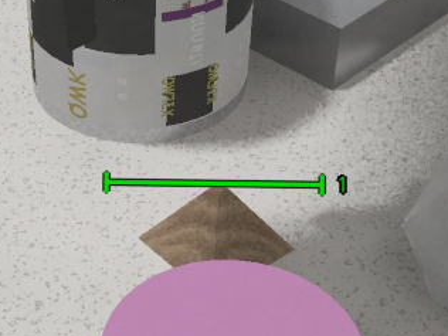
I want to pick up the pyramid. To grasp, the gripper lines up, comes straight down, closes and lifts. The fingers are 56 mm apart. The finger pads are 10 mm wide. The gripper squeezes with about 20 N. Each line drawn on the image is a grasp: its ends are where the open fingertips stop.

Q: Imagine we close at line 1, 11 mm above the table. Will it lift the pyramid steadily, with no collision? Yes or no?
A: No
